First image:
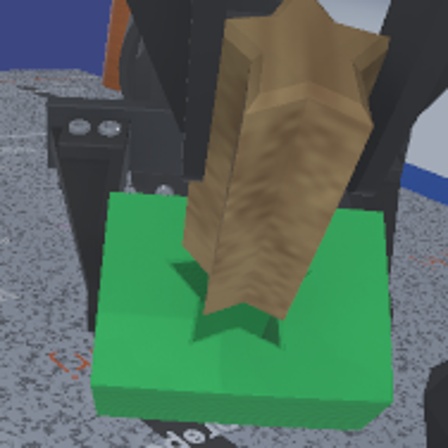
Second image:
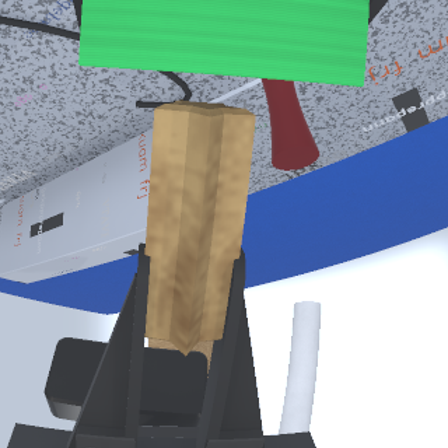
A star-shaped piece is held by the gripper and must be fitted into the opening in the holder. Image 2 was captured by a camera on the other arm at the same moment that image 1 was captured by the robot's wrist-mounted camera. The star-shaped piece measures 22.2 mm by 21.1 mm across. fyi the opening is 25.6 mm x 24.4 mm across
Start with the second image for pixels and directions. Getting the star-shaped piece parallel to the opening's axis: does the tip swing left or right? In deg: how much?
0 deg
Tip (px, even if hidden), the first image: [243, 270]
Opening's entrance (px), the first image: [238, 287]
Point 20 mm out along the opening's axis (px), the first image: [253, 238]
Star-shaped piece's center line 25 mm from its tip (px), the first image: [264, 200]
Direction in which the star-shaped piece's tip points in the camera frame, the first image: [-0.01, 0.39, 0.92]
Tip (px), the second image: [204, 104]
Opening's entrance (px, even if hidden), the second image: [206, 71]
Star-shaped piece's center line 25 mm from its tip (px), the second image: [195, 211]
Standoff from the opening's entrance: 7.4 mm
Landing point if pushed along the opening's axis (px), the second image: [206, 71]
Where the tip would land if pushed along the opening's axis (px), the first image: [238, 287]

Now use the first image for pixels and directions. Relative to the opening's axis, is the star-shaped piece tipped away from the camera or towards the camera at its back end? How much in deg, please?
0 deg
